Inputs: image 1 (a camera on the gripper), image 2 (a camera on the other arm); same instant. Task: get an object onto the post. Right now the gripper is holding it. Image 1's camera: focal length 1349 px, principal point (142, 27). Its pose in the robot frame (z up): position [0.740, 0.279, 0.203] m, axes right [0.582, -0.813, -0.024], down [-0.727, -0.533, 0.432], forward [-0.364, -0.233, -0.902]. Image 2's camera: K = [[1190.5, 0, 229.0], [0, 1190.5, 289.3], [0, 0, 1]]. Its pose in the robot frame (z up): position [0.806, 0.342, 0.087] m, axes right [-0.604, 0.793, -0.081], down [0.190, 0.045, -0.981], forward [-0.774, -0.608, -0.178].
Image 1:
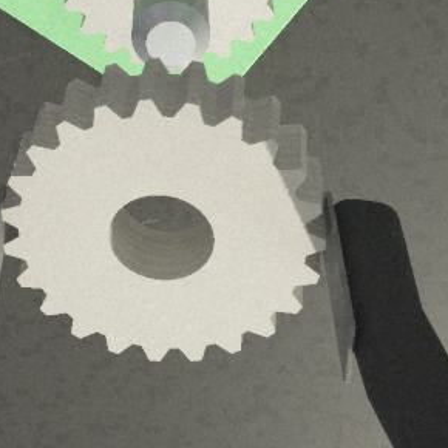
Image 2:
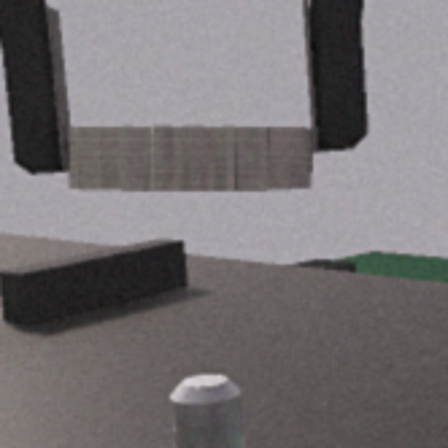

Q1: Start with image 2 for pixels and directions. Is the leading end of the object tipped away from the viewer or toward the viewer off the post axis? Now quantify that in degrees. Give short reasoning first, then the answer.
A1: If it were straight, the object would be seen about 85° from end-on
It's seen about 88° from end-on
Its tail end leans 88 - 85 = 3° away from the viewer, so its leading end points toward the viewer
Answer: 3° toward
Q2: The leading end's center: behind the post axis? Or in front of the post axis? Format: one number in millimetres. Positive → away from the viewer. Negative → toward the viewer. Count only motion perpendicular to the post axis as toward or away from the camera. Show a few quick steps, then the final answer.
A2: Image 2: leading end at (190, 187), post at (204, 380)
Image 1: leading end at (168, 191), post at (170, 43)
Let g be the gap along the axis, d the offset away from image 2's camera, and s the offset to the right in image 2
s ≈ 0.4 mm
In image 2 it looks 28.5 mm out along the axis: 0.97 g + 0.25 d = 28.5
In image 1 it looks 17.1 mm out along the axis: 0.44 g + 0.89 d + 0.07 s = 17.1
Solving: g = 28.0 mm, d = 5.3 mm
Answer: 5.3
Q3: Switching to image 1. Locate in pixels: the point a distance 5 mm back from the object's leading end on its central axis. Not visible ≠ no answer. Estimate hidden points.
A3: (164, 218)
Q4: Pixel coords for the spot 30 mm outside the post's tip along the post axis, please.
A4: (169, 161)
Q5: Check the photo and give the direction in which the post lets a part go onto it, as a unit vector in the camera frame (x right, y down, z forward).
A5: [0.02, -0.43, 0.90]
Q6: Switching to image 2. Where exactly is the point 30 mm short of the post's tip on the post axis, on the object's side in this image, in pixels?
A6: (186, 177)
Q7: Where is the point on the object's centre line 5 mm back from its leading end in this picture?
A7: (190, 153)
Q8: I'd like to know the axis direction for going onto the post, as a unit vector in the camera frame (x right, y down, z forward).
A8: [0.08, 0.98, 0.18]
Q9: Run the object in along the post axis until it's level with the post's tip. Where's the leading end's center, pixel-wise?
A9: (206, 371)
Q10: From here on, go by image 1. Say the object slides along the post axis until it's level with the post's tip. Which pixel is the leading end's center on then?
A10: (169, 78)
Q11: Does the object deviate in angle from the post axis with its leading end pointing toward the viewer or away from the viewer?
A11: toward
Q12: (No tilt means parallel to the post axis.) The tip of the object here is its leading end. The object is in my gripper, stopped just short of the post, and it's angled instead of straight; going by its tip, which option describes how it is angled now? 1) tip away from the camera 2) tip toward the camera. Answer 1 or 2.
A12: 2
